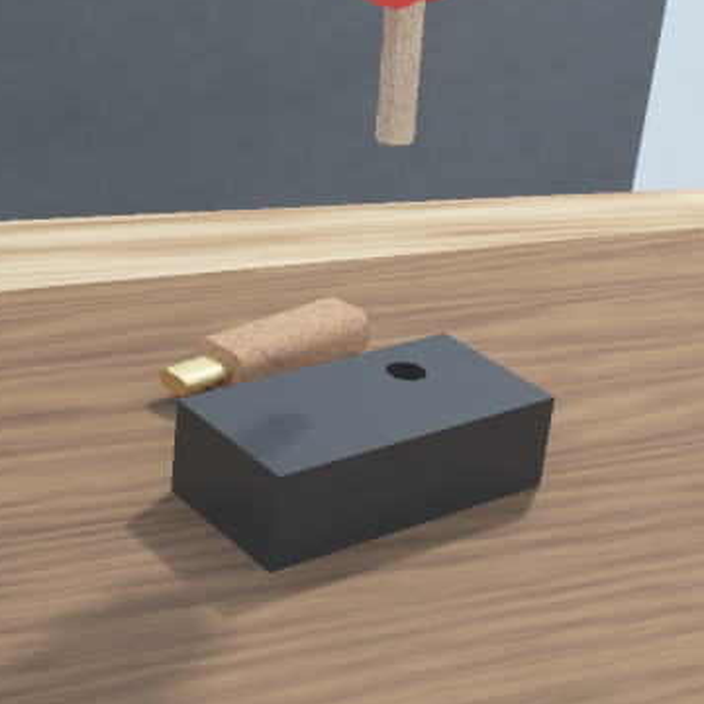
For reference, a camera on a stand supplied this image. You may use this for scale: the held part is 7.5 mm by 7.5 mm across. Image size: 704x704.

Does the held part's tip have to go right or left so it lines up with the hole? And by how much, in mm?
8 mm right

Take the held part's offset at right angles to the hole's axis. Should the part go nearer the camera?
Yes

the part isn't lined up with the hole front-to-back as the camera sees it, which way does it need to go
forward, toward the camera
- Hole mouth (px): [406, 371]
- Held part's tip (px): [394, 140]
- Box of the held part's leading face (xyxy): [375, 135, 413, 145]
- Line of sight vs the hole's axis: 64°
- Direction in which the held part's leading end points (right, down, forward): [-0.03, 0.93, 0.38]
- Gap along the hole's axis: 49 mm
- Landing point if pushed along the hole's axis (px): [369, 352]
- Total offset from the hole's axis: 11 mm
